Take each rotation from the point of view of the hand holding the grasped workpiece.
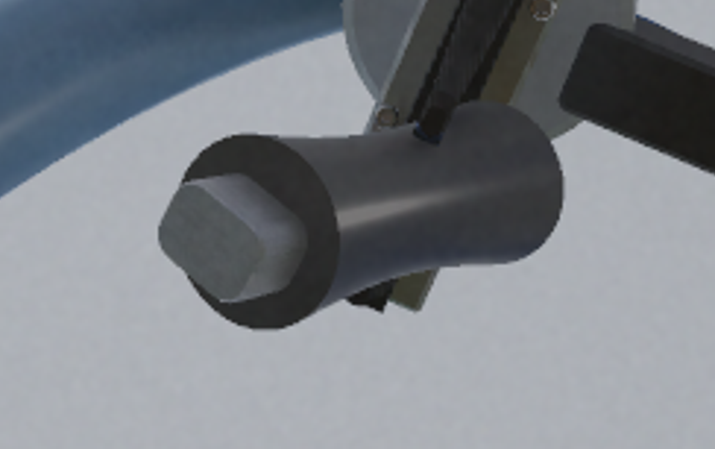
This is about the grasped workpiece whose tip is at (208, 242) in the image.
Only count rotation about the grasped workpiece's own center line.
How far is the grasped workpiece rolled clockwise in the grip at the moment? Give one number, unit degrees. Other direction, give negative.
-6
